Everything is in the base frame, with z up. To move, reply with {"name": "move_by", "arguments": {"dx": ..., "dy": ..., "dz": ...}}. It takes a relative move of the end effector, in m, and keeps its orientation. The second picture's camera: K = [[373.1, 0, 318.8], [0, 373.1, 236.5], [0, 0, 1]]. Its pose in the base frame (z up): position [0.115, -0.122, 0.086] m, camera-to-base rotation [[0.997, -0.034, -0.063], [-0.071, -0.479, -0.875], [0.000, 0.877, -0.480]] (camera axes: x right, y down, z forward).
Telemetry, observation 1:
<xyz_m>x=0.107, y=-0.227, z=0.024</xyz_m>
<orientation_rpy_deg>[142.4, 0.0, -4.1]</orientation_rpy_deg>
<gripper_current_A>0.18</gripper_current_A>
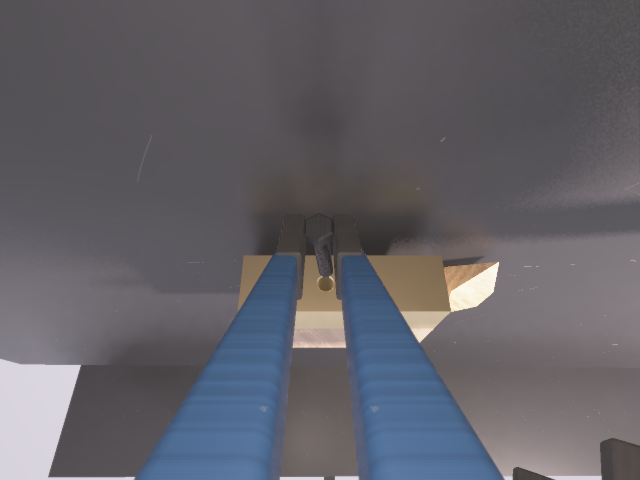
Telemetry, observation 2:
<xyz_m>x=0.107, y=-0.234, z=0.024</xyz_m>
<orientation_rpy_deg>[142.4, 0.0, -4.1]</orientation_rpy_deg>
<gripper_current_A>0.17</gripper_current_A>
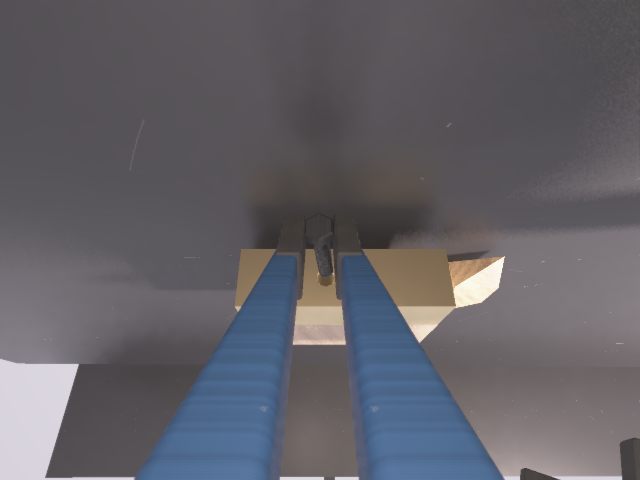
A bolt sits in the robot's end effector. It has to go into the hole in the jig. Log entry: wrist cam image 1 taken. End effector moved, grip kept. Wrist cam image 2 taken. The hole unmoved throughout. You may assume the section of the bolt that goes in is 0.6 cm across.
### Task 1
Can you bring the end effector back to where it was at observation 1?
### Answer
{"name": "move_by", "arguments": {"dx": 0.000, "dy": 0.007, "dz": 0.000}}
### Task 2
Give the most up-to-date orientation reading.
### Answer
[142.4, 0.0, -4.1]
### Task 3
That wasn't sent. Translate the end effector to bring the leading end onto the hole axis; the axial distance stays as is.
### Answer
{"name": "move_by", "arguments": {"dx": 0.000, "dy": 0.000, "dz": 0.001}}
